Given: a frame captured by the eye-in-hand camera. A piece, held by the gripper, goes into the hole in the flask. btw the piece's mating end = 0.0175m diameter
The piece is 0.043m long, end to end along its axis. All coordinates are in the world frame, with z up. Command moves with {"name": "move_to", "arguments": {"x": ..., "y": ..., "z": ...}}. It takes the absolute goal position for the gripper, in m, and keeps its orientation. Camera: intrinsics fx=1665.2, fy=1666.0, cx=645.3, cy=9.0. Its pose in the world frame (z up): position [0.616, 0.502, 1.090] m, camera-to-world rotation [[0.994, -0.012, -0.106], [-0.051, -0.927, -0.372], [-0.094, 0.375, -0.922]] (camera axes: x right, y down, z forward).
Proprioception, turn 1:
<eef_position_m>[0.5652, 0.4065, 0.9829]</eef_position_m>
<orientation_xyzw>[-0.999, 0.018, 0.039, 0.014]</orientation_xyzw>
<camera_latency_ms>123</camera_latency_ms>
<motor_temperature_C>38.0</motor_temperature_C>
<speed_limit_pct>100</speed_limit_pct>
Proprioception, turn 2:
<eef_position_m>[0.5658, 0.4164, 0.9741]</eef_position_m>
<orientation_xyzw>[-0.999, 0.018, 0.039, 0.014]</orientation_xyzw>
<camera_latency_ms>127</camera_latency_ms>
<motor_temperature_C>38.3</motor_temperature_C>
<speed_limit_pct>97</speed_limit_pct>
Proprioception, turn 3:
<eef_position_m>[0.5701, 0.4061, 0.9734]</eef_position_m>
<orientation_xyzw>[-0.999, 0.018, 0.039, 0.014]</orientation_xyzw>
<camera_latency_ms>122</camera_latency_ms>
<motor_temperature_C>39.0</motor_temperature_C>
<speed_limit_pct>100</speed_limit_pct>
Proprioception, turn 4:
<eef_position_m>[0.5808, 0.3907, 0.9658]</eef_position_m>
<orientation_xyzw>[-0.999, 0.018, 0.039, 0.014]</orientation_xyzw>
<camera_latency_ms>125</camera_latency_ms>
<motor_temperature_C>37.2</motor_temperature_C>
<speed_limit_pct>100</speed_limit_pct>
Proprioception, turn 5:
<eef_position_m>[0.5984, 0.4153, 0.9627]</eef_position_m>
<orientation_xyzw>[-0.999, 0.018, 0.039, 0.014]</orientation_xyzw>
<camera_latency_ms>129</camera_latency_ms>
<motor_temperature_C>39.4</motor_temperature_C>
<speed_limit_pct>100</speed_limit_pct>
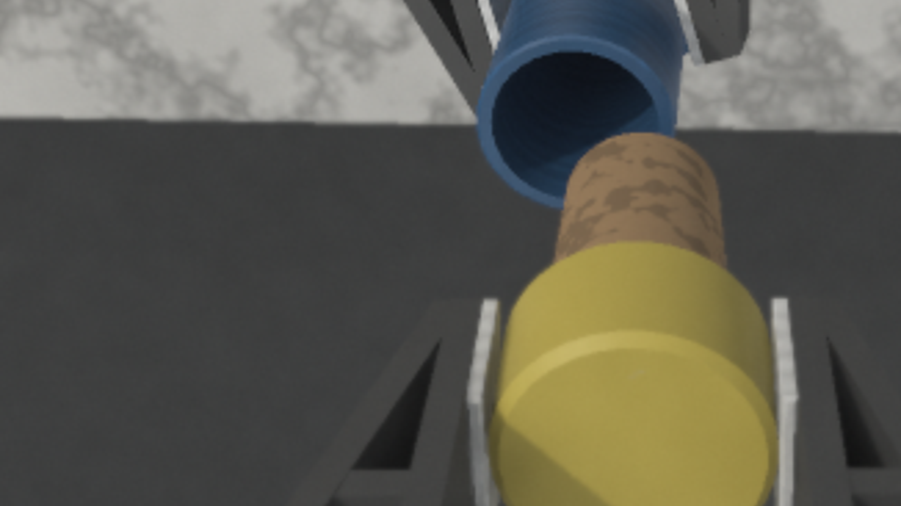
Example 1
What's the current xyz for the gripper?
[0.5984, 0.4153, 0.9627]

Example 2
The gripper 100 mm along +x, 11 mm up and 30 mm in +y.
{"name": "move_to", "arguments": {"x": 0.6984, "y": 0.4453, "z": 0.9737}}
